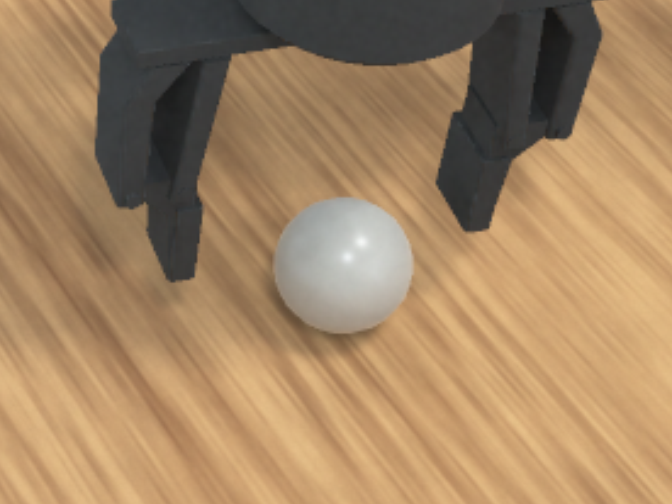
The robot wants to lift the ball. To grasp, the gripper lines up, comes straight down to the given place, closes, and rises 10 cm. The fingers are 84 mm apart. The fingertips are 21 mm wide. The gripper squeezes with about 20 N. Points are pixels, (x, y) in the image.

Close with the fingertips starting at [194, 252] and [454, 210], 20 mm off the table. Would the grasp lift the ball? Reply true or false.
true
